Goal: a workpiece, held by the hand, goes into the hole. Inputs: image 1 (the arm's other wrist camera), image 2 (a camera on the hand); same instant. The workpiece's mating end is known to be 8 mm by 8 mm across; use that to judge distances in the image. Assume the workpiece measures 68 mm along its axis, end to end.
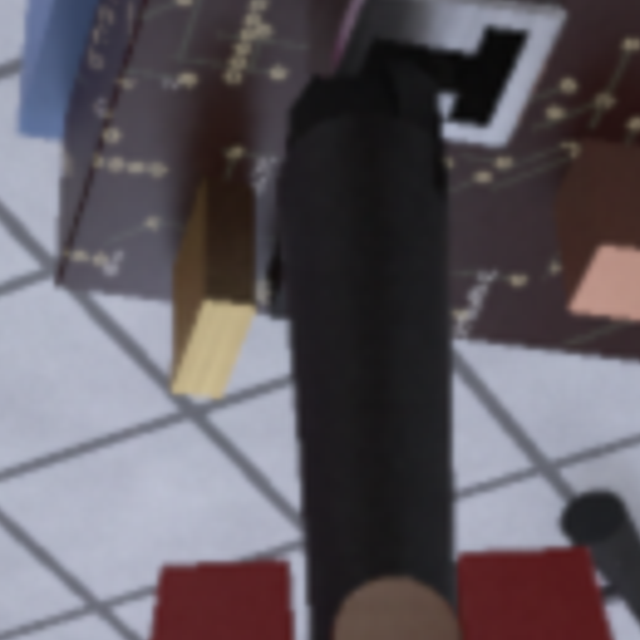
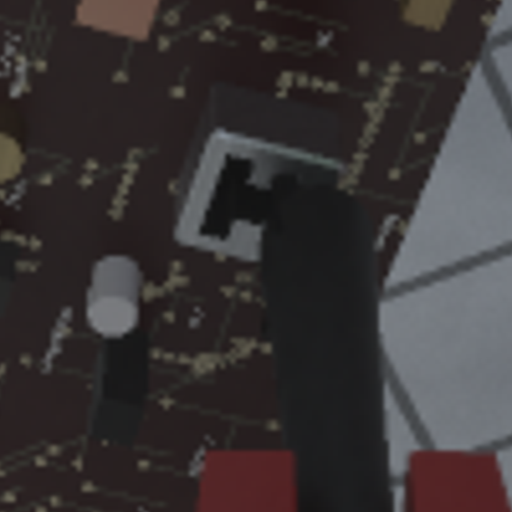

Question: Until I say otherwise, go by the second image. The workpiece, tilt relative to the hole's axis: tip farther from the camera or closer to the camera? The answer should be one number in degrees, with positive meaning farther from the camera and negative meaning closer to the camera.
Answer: 0.7
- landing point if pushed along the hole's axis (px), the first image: (358, 85)
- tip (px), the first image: (358, 88)
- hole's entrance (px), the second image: (259, 206)
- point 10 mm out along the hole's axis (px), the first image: (453, 227)
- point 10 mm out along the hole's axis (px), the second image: (261, 290)
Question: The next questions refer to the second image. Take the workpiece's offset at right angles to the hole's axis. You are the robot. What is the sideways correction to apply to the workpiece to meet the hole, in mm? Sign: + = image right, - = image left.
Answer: -4.4 mm
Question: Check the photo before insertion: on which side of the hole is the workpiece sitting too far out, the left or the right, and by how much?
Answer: The right, 4.4 mm
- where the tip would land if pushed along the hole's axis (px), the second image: (311, 197)
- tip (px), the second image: (311, 198)
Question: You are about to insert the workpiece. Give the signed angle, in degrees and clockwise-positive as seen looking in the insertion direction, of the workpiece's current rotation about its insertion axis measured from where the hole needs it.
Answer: -11.9°
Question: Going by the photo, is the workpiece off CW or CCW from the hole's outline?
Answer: It's off 11.9° CCW.
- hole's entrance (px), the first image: (437, 70)
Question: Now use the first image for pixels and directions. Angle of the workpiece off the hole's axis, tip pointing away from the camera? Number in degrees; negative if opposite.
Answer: -0.7
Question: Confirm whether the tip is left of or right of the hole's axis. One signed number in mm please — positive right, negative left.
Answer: -4.4
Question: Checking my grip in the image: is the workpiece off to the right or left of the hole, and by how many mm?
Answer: Left, 4.4 mm
